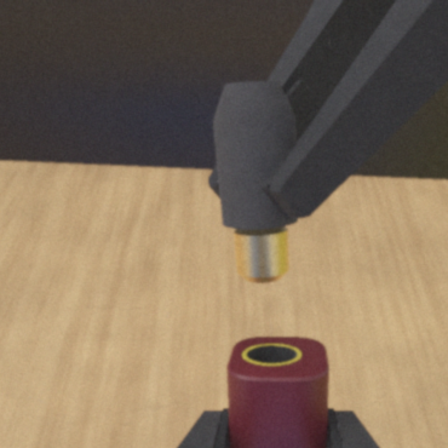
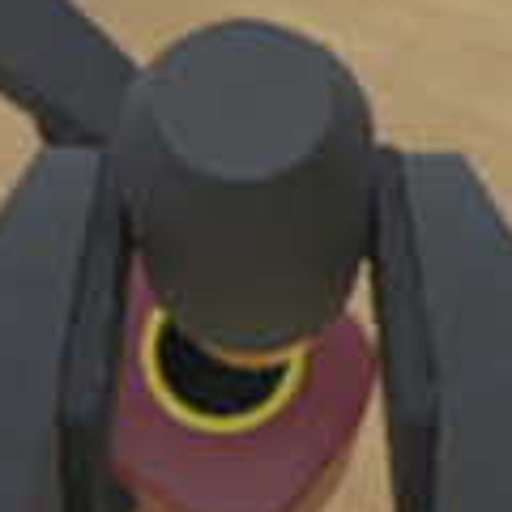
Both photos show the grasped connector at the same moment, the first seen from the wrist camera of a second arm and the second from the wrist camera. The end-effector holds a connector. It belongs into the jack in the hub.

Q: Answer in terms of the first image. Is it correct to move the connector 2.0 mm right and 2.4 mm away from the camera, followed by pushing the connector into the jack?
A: No. That move goes the wrong way. Swing the connector's tail end 3° right and 3° away from the camera, pivoting on its leading end. Shift the connector 2.0 mm right and 2.4 mm towards the camera. Then guide it straight in.

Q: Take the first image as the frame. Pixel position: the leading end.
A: (263, 277)

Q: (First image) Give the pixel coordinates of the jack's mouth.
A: (271, 354)

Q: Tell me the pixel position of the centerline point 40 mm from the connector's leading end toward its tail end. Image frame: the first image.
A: (253, 102)

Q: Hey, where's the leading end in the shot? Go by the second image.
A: (255, 298)

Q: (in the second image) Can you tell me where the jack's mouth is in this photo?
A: (222, 350)

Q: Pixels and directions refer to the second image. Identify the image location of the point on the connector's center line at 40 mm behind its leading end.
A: (244, 118)

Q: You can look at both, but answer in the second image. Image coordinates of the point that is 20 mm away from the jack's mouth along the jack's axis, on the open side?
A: (219, 301)

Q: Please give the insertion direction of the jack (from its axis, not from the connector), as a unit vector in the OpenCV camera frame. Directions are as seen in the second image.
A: [0.00, 0.40, 0.92]

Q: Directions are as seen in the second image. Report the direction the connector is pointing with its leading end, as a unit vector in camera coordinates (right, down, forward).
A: [0.02, 0.46, 0.89]

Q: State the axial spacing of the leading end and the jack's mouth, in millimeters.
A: 20.1 mm

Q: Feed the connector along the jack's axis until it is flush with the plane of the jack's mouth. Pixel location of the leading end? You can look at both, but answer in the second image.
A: (254, 347)

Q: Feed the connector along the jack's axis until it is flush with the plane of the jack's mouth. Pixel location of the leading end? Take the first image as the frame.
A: (264, 350)

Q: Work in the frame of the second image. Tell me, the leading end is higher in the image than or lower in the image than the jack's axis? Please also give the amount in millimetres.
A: higher, 0.3 mm
